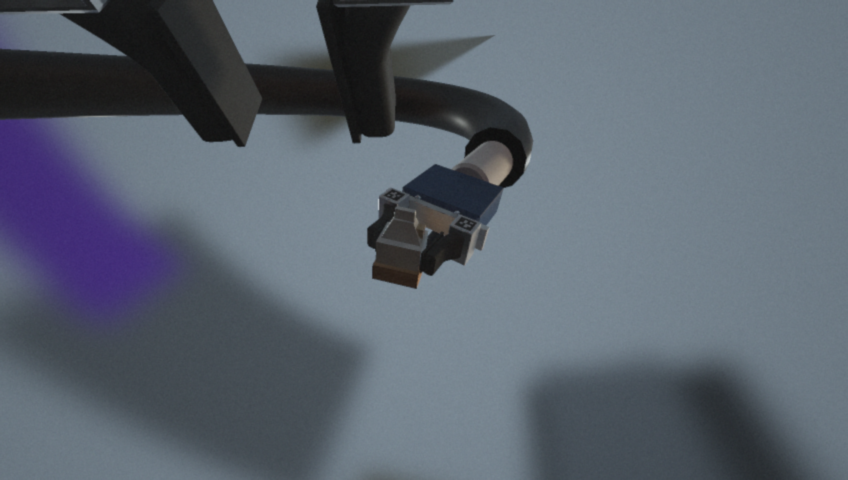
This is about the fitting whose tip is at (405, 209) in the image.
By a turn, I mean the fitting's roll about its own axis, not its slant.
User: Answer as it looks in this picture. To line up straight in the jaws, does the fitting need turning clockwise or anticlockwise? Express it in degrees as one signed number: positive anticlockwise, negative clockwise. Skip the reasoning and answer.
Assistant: -17
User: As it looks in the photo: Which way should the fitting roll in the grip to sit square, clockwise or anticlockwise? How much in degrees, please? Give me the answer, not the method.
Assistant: 17° clockwise
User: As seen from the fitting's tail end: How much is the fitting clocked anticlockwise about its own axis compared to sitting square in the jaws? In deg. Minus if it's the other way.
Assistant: -17
